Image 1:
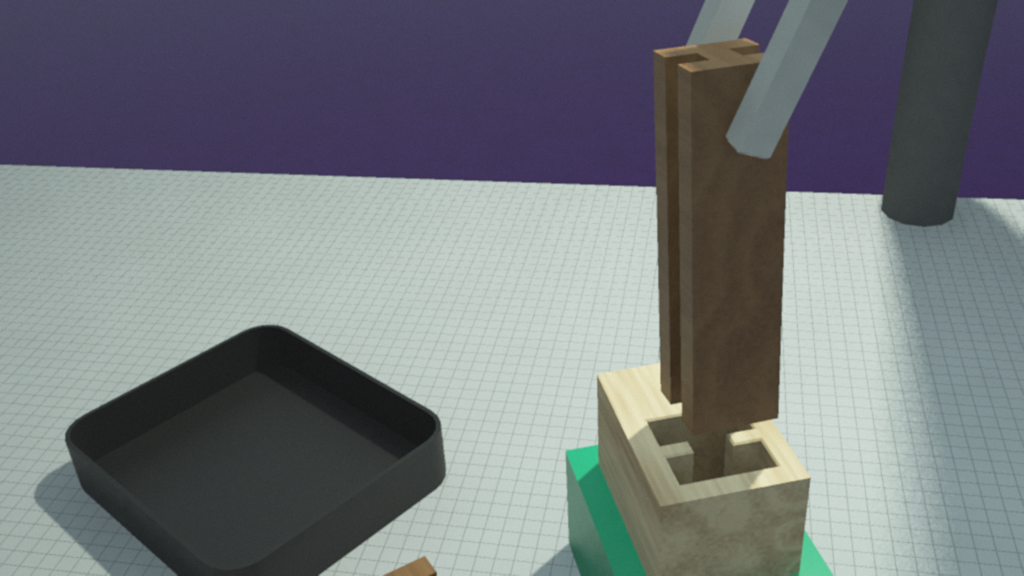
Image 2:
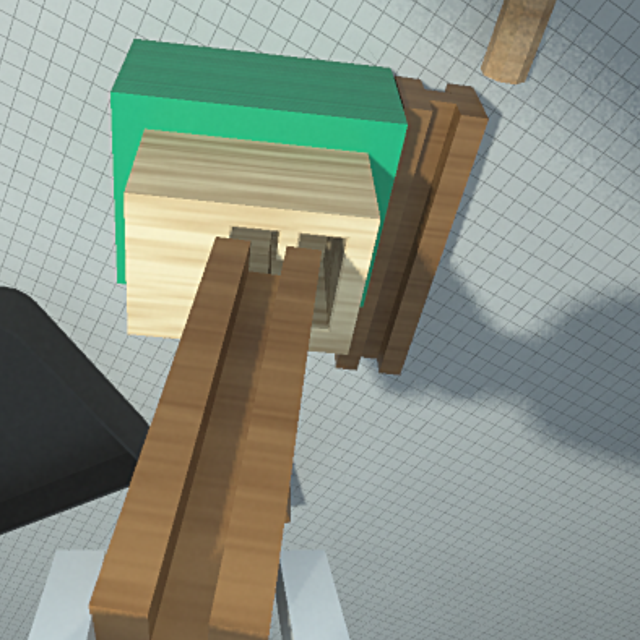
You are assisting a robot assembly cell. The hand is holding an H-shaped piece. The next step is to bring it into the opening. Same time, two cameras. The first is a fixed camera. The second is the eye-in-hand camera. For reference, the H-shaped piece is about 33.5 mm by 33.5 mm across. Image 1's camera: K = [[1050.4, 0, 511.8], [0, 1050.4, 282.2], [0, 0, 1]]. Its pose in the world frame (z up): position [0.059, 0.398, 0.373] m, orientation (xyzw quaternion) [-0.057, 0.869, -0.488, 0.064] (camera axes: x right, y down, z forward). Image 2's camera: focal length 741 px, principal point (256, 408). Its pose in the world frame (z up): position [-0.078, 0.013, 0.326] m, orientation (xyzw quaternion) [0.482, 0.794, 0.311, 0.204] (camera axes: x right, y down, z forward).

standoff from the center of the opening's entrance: 12 mm
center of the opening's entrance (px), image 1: (710, 442)
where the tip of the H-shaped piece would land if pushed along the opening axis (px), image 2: (265, 267)
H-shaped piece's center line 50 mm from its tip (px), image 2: (241, 387)
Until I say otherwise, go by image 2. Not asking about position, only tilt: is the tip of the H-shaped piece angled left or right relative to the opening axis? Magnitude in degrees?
right, 6°
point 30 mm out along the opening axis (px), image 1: (713, 378)
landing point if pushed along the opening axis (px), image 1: (716, 429)
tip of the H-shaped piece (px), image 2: (264, 288)
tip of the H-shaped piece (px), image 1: (717, 404)
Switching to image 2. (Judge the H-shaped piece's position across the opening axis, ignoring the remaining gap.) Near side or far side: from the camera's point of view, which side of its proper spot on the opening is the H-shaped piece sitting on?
Near side
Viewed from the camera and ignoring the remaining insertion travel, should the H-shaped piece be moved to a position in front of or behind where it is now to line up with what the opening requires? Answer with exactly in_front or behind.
behind
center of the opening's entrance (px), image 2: (282, 282)
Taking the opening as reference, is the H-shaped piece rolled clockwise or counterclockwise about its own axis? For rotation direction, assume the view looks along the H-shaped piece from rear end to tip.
counterclockwise
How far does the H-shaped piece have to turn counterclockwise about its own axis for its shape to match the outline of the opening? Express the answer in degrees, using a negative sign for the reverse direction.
-2
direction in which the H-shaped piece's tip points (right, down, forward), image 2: [0.13, -0.68, 0.73]
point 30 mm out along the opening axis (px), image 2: (282, 335)
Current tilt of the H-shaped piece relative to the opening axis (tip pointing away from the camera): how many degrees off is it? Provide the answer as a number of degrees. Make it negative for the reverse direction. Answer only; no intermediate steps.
1
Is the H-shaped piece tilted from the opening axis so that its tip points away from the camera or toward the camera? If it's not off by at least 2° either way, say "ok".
ok
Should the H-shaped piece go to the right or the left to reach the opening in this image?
The right
